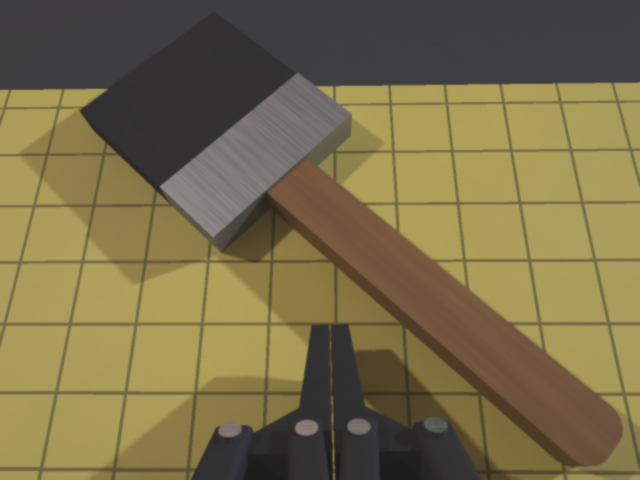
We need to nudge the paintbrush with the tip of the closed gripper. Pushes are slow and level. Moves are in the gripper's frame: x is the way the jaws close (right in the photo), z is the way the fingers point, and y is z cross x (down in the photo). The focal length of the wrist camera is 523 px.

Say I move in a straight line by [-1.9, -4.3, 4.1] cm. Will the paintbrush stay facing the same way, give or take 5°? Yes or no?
Yes
